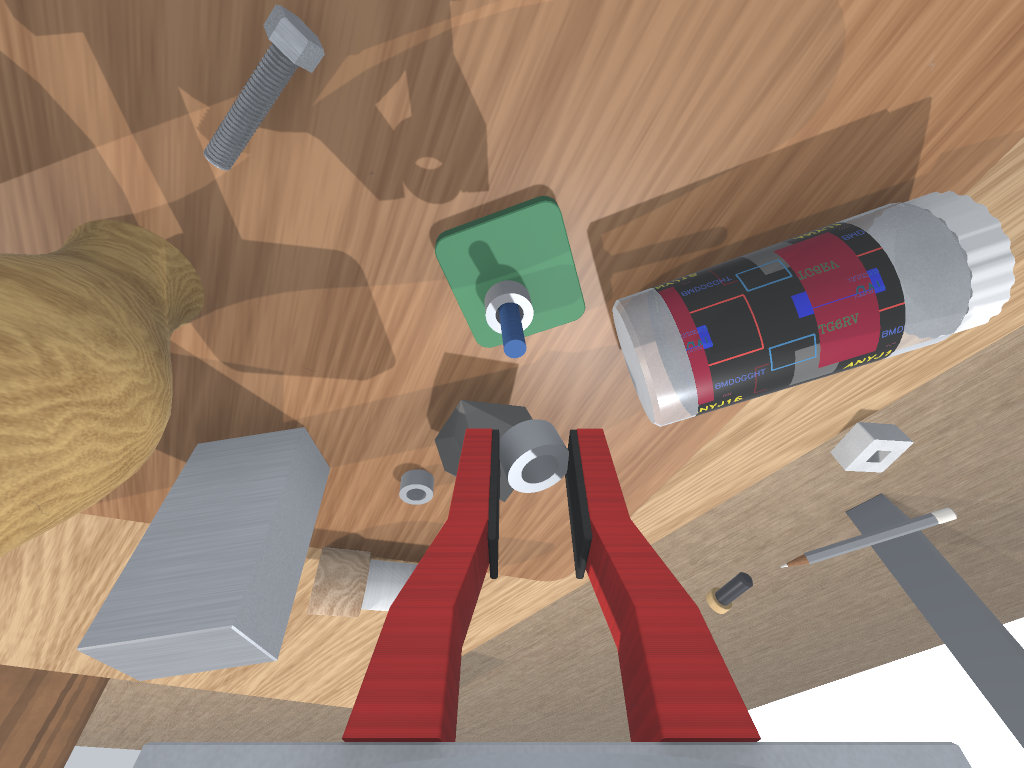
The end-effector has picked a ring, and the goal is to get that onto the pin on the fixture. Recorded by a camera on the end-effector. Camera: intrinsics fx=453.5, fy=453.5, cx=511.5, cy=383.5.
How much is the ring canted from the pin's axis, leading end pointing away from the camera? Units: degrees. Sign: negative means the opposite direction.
0

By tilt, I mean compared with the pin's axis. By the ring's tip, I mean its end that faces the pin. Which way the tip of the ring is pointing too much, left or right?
It points too much to the left.

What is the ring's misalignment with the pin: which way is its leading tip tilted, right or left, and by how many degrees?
Left, 14 degrees

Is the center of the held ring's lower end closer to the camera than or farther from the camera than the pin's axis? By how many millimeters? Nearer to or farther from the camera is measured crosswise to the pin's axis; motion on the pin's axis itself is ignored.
5 mm farther

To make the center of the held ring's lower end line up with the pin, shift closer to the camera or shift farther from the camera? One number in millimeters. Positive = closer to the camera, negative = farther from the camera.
5
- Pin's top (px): (515, 349)
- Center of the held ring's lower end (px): (526, 443)
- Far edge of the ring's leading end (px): (530, 463)
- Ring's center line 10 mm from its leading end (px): (539, 468)
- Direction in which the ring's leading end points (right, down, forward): [-0.32, -0.58, 0.75]
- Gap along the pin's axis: 38 mm
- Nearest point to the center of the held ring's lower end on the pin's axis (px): (528, 429)
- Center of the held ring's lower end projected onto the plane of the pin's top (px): (514, 361)
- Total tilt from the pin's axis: 14°
